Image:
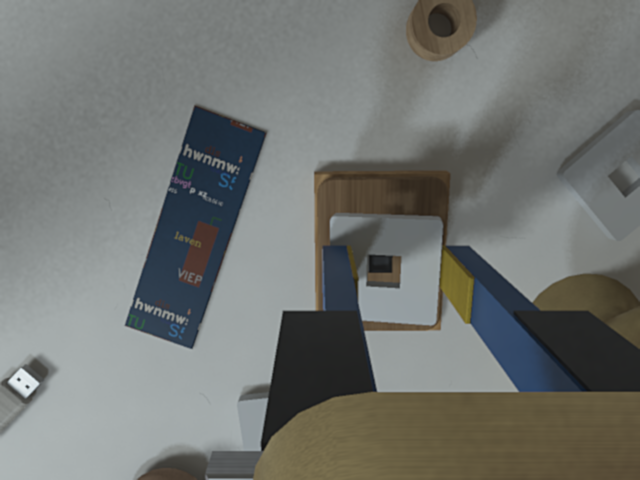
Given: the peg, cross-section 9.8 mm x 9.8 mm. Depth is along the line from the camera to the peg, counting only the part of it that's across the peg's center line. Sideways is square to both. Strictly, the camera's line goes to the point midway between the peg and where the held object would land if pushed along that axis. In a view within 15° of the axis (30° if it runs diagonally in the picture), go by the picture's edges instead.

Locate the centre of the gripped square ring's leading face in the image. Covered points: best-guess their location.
[384, 266]
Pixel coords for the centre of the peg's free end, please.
[381, 263]
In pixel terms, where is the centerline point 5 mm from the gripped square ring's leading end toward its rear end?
[383, 270]
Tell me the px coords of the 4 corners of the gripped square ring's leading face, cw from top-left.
[332, 212], [442, 216], [435, 318], [331, 311]
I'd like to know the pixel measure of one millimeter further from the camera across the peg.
2.3
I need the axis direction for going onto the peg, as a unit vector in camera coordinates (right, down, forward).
[0.00, -0.27, 0.96]
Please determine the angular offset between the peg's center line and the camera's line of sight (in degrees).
19 deg
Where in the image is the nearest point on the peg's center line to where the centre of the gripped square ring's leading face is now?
[382, 266]
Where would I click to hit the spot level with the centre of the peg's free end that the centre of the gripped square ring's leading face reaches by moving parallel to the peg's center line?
[383, 263]
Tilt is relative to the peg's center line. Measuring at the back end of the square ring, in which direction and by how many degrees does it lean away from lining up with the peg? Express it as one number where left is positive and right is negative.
+9°
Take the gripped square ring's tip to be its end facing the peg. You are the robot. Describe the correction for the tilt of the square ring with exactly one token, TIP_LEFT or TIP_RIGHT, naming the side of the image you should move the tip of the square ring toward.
TIP_LEFT
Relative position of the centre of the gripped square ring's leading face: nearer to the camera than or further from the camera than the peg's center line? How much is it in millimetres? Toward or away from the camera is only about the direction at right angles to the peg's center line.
0 mm
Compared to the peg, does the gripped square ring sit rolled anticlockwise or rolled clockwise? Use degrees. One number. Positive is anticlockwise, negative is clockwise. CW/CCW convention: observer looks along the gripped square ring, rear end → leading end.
0
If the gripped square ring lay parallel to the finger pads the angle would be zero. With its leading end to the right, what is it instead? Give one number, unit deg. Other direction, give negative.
10
